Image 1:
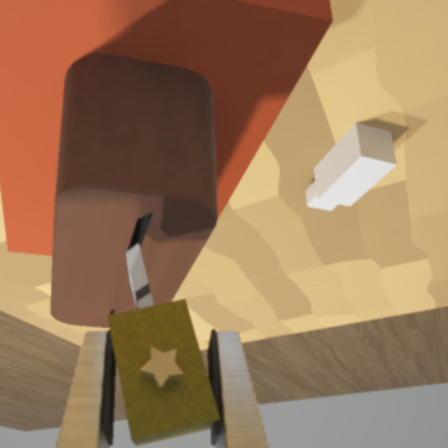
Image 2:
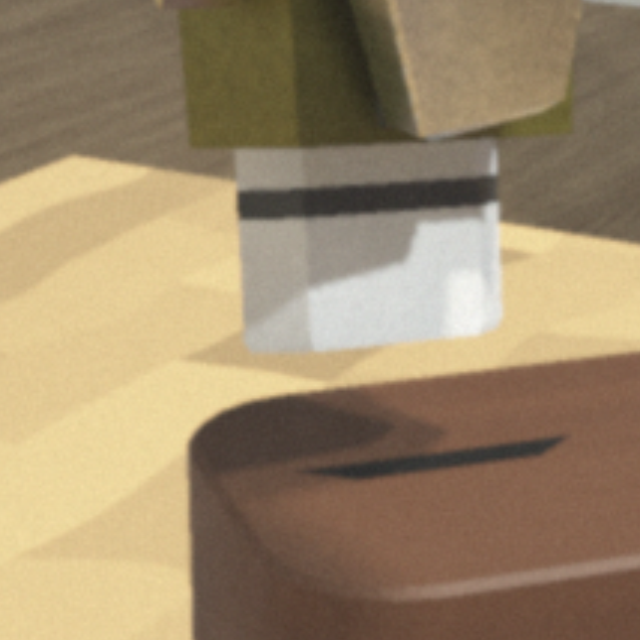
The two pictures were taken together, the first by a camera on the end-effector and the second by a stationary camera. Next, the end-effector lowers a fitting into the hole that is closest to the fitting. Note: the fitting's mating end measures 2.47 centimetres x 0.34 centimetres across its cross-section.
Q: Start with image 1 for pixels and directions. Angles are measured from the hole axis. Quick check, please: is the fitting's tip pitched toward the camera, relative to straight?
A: Yes

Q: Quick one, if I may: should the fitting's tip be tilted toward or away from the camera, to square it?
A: Away

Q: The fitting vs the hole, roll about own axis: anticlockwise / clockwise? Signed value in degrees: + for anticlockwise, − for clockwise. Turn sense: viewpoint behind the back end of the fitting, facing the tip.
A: +12

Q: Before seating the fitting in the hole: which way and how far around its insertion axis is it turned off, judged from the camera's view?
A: counterclockwise 12°

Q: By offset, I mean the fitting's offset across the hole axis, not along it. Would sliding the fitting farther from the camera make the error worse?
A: No

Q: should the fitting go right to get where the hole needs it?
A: yes

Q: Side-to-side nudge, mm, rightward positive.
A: 1.1 mm

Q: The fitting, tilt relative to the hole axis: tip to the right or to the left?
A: Left
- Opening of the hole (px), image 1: (138, 235)
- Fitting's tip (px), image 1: (133, 264)
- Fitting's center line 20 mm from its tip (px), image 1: (150, 335)
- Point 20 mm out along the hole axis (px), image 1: (137, 300)
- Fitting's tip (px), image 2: (388, 341)
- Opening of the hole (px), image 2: (443, 460)
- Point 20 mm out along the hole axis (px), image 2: (444, 236)
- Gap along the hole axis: 12.1 mm
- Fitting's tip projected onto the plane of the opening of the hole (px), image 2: (388, 477)
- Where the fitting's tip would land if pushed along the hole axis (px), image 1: (134, 224)

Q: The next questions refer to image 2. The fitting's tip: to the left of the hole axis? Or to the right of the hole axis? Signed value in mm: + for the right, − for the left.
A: -4.6
